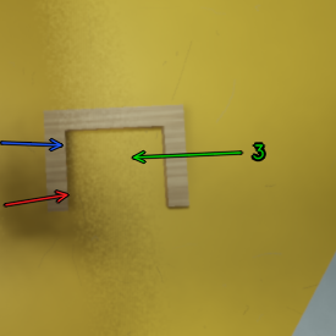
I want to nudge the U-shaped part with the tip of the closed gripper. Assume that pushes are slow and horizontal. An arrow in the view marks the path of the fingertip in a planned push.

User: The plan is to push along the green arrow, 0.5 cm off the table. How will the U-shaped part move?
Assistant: It slides, and turns clockwise by about 10° (seen from above).
